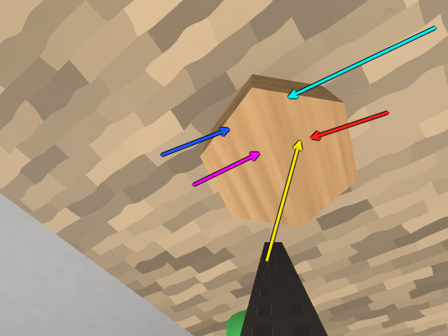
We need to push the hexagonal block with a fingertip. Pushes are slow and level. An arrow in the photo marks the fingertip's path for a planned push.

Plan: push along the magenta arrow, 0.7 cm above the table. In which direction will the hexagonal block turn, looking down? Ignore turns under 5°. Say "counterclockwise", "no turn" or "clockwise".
no turn

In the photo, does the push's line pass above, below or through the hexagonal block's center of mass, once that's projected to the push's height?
Through it

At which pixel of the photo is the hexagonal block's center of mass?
(277, 152)

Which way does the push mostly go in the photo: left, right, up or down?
right
